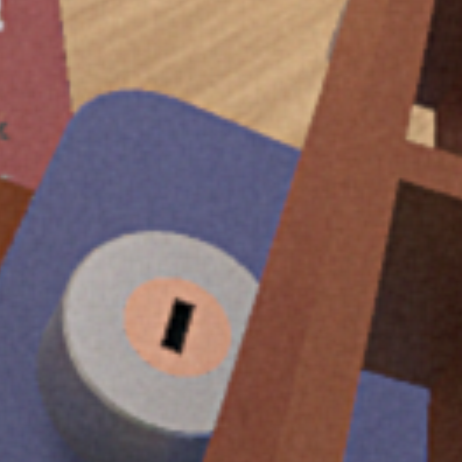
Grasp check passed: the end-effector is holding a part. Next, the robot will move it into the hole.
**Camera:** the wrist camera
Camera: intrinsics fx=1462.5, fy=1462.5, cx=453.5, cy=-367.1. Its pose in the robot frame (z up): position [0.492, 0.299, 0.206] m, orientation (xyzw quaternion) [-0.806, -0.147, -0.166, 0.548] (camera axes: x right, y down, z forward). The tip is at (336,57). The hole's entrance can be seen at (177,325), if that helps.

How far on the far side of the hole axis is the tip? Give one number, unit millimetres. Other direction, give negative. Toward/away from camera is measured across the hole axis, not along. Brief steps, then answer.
Tip at (336,57), hole at (177,325)
Gap along the axis ≈ 42.0 mm
Pushed straight in, it lands at (178,345)
Its miss has a component of 16.8 px towards the camera
Scale that way ≈ 7.65 px/mm
Offset = 16.8 / 7.65 = 2.2 mm
So: -2.2

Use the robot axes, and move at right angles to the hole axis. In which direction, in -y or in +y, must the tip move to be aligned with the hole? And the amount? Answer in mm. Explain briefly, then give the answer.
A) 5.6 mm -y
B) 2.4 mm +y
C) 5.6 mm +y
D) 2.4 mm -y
Move right ≈ -1.1 mm, along [0.98, -0.18, 0.00]
Move away from the camera ≈ 2.2 mm, along [0.18, 0.98, 0.00]
y: -1.1 × -0.18 + 2.2 × 0.98 = 2.4 mm
So: B

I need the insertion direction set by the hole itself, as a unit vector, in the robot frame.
[0.00, 0.00, -1.00]

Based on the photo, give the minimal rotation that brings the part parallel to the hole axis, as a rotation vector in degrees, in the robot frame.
[-4, 0, 0]

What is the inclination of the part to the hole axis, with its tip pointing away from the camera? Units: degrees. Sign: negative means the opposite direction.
4

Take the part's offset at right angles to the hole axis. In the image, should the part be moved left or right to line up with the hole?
Left

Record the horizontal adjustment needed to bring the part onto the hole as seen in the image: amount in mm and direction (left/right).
1.1 mm left
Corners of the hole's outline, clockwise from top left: (174,296), (195,305), (181,355), (159,347)
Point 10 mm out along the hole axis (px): (212,262)
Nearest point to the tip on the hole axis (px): (333,39)
